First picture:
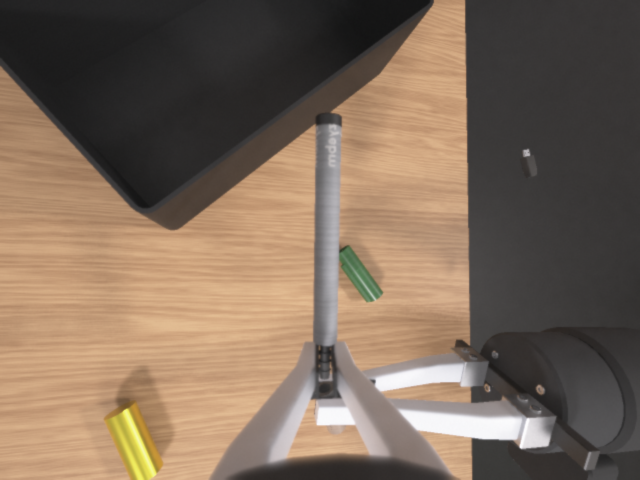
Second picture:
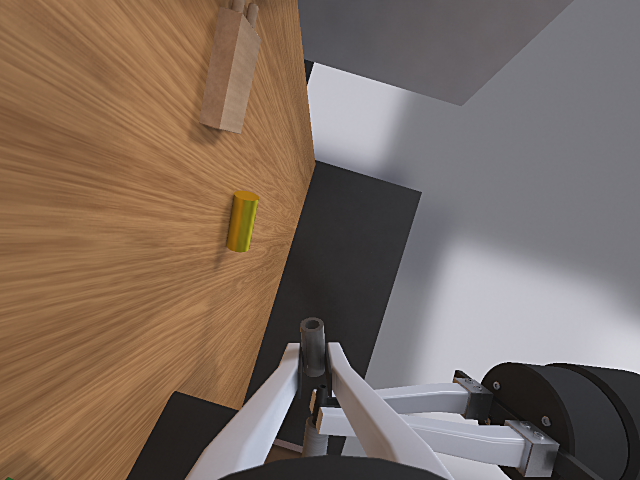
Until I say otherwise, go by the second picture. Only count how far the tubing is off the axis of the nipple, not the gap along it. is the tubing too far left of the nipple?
yes

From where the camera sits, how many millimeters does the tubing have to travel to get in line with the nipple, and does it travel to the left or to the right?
5.1 mm, to the right

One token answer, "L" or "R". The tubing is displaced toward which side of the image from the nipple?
L

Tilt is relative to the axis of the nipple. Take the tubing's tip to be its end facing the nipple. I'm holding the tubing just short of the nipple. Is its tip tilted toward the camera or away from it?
Away from the camera.

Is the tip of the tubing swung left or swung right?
It's swung right.

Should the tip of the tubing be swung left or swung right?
It should be swung left.

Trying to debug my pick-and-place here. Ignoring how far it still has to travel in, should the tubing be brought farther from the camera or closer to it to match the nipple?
Farther

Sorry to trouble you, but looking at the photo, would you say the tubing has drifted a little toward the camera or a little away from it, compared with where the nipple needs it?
toward
